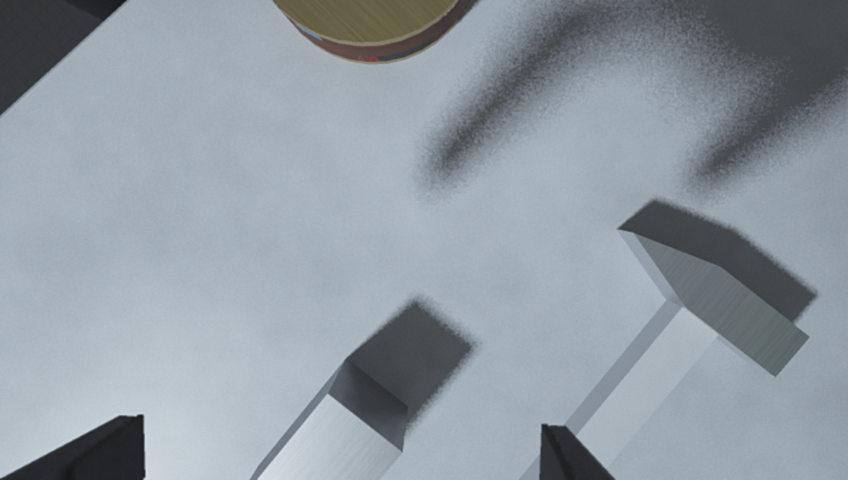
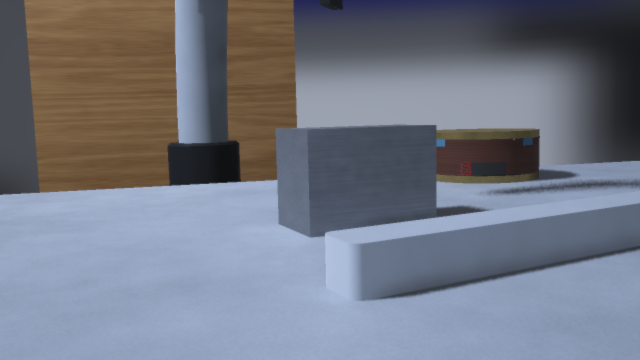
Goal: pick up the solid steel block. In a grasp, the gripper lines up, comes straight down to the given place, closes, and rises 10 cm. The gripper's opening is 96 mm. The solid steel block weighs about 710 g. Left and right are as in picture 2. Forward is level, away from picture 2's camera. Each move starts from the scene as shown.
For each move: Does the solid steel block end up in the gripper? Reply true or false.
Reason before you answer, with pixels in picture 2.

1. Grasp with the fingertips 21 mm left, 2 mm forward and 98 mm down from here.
Open fingertips: (301, 194) and (482, 201)
Their height above the table: 6 mm
Way in: clear.
The fingers overlap it by 37 mm from their tips.
They meet a corner or a slope.
That's too steep for friction to hold.
Answer: false

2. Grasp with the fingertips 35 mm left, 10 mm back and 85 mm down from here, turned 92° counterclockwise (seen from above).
Open fingertips: (319, 188) and (389, 167)
Their height above the table: 19 mm
Way in: a finger hits the solid steel block at (299, 129).
Answer: false

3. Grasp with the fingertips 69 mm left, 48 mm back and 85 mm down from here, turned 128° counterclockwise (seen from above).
Open fingertips: (270, 176) and (303, 204)
Their height above the table: 19 mm
Way in: clear.
The fingers overlap it by 24 mm from their tips.
They meet a corner or a slope.
That's too steep for friction to hold.
Answer: false

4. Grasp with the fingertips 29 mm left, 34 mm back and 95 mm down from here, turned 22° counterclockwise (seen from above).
Open fingertips: (269, 204) and (487, 201)
Their height above the table: 9 mm
Way in: clear.
The fingers overlap it by 34 mm from their tips.
Width at the pads: 70 mm
Once gripped, the pads press on it head-on.
Weight: about 710 g
Center of mass: (356, 175), 3 mm horizontally from the middle of where it's gripped
The pads can hold that.
Answer: true

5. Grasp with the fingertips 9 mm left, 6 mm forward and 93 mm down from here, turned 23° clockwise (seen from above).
Open fingertips: (344, 179) and (490, 193)
Their height above the table: 12 mm
Way in: clear.
Between the pads: nothing. They close 3 mm to the side of it.
Answer: false

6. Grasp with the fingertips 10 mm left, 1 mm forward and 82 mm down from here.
Open fingertips: (321, 165) and (507, 168)
Their height above the table: 22 mm
Way in: clear.
The fingers overlap it by 21 mm from their tips.
They meet a corner or a slope.
That's too steep for friction to hold.
Answer: false

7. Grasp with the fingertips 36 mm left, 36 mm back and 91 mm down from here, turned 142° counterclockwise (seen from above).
Open fingertips: (314, 184) and (426, 209)
Their height above the table: 14 mm
Way in: clear.
The fingers overlap it by 29 mm from their tips.
Width at the pads: 33 mm
Once gripped, the pads press on it head-on.
Weight: about 710 g
Center of mass: (356, 175), 1 mm horizontally from the middle of where it's gripped
The pads can hold that.
Answer: true

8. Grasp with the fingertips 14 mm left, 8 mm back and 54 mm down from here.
Open fingertips: (312, 112) and (505, 107)
Their height above the table: 50 mm
Way in: clear.
Between the pads: nothing. They close 7 mm short of it.
Answer: false
